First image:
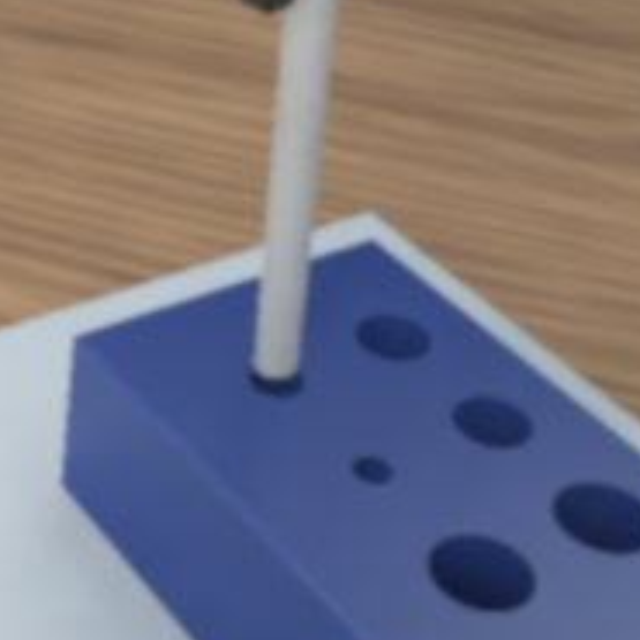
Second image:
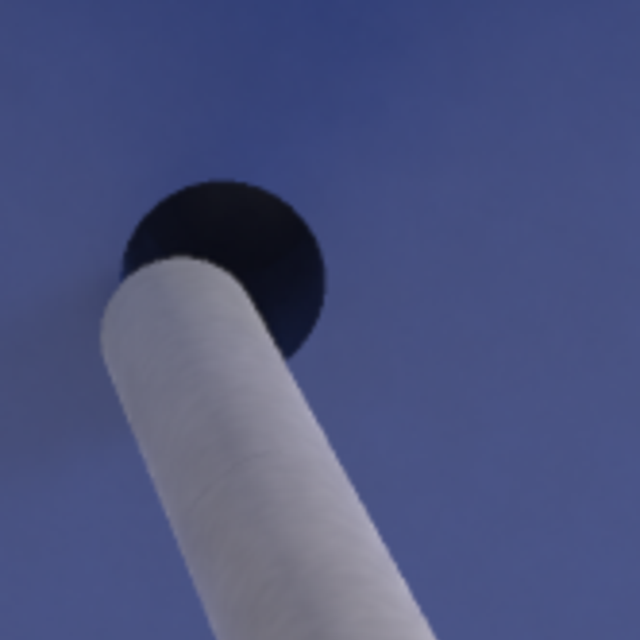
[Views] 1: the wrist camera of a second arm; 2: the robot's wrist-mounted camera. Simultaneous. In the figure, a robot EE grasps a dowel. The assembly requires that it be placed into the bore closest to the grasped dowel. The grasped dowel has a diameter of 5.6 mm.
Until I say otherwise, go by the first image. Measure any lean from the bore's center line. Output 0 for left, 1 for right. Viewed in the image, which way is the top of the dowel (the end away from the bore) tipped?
0

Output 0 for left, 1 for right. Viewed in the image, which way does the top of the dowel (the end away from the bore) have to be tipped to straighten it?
1

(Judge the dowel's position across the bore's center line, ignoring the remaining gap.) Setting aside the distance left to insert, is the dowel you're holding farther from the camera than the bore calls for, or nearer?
Farther

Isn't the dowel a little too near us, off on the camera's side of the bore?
No

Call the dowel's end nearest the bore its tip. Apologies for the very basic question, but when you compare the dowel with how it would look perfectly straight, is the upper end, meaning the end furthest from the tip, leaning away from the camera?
No

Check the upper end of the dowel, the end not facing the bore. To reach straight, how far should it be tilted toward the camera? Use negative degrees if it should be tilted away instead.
-6°
